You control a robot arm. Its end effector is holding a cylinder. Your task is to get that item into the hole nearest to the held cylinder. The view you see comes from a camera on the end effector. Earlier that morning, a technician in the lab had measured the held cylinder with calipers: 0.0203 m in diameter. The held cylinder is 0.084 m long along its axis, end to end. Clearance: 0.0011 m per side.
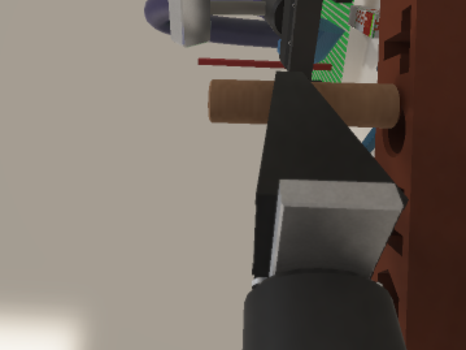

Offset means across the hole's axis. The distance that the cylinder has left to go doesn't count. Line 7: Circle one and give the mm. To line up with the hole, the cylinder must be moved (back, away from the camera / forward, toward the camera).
Back, away from the camera, 3.0 mm
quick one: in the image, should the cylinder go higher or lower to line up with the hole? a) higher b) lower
b
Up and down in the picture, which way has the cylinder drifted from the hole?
Up
